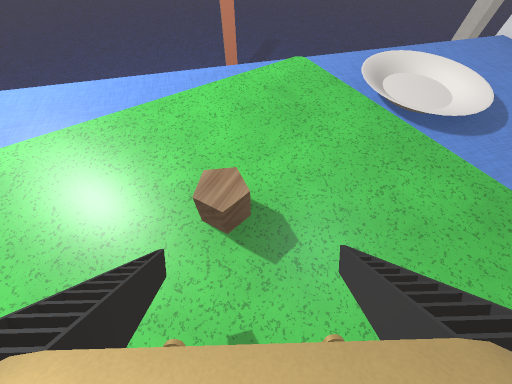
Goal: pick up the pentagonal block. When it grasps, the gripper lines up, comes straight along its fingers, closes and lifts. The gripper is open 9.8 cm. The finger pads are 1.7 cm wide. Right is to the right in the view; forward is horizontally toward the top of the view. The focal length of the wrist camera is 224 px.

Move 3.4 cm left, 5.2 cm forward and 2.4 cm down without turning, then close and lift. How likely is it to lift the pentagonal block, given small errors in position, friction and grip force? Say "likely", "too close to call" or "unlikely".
likely

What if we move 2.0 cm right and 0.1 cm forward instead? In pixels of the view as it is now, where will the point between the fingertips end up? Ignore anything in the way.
[288, 259]

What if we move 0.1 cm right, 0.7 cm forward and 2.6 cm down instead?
[254, 263]

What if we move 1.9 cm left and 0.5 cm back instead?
[217, 269]

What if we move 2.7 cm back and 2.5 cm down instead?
[252, 321]
